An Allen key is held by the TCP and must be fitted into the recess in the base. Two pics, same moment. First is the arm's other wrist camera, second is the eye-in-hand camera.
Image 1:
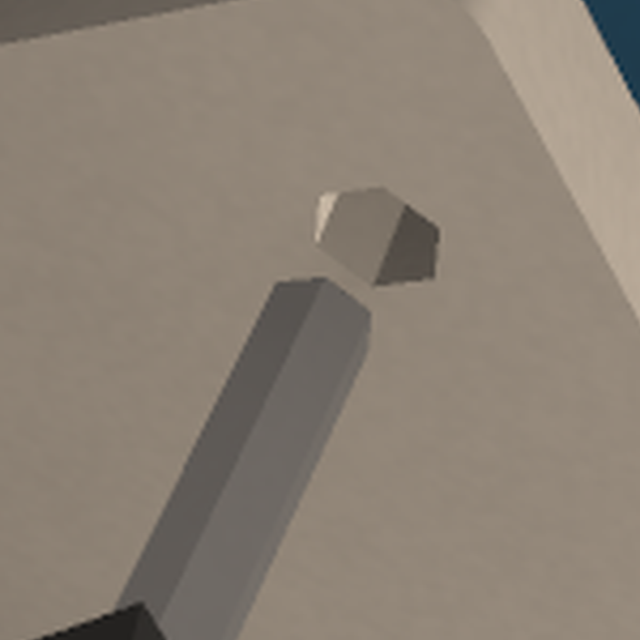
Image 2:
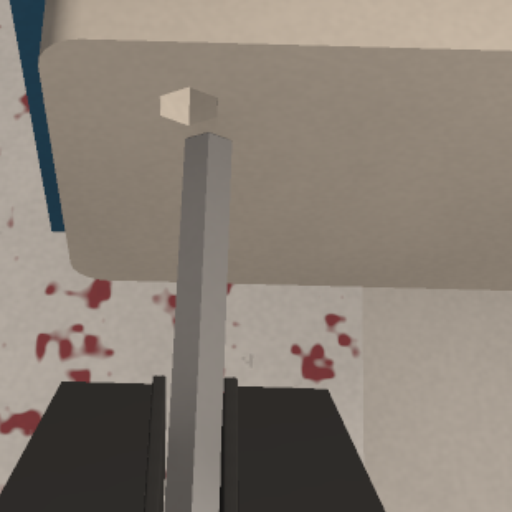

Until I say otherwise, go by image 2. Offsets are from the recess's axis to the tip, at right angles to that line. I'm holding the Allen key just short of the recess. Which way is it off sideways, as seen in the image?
Right.
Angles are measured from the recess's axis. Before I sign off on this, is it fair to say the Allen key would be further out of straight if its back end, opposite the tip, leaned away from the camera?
Yes
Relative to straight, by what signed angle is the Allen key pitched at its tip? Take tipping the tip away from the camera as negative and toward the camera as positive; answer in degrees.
+2°
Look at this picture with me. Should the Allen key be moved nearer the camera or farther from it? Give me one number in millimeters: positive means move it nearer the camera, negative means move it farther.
+2.3 mm
